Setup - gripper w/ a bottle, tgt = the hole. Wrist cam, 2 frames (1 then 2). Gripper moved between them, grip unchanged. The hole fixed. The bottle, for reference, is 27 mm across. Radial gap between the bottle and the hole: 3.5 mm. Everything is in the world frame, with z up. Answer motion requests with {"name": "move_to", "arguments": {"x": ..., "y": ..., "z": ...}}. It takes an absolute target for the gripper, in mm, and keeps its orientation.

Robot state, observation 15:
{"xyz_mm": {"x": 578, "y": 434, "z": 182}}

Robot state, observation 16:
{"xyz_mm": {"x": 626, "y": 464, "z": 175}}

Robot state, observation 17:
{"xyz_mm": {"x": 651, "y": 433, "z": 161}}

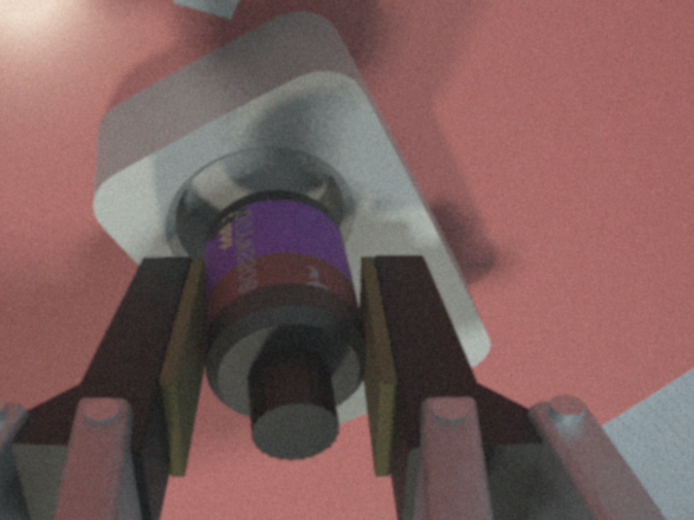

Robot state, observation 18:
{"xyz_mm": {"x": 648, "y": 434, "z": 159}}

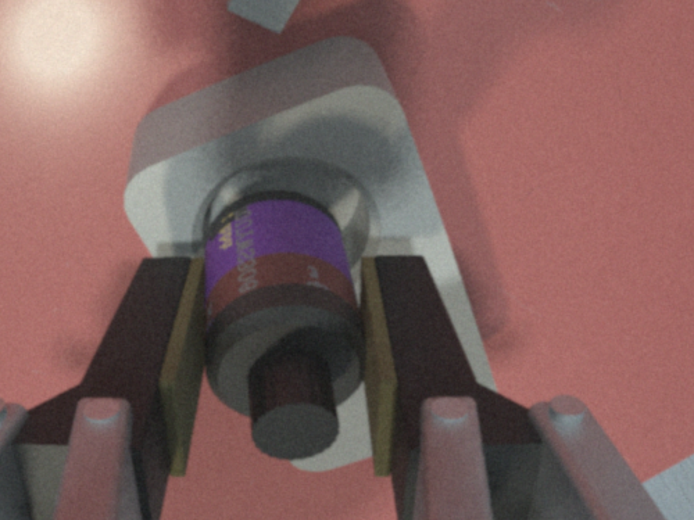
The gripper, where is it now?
{"x": 648, "y": 434, "z": 159}
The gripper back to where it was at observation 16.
{"name": "move_to", "arguments": {"x": 626, "y": 464, "z": 175}}
